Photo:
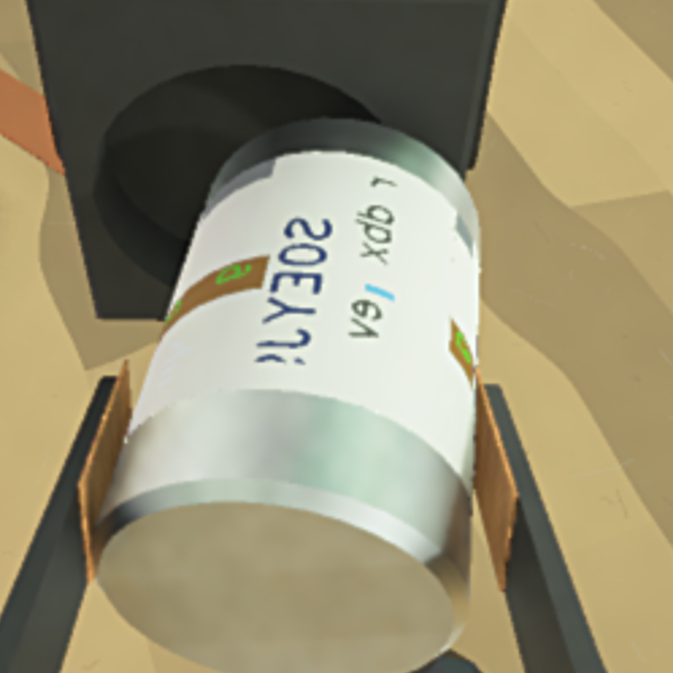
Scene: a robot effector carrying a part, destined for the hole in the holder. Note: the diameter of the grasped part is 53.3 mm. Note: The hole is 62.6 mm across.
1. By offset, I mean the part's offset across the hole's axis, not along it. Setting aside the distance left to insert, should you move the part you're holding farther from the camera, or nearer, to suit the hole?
Nearer
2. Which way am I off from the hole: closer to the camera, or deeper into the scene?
Deeper into the scene.
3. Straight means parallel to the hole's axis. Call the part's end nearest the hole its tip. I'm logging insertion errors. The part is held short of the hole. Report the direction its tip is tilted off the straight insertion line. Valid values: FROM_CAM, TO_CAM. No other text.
FROM_CAM
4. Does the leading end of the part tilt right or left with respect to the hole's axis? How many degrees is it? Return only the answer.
7° right
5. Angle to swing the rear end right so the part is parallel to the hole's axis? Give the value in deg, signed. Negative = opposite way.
7
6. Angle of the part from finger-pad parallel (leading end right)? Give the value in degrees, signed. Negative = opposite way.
7
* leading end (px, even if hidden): (341, 230)
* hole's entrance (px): (251, 201)
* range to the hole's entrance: 19.4 cm
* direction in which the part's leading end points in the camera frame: [0.14, -0.72, 0.68]
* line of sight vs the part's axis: 40°
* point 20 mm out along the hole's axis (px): (246, 274)
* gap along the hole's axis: 5.6 mm
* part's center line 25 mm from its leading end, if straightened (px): (343, 326)
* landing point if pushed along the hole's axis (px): (341, 211)
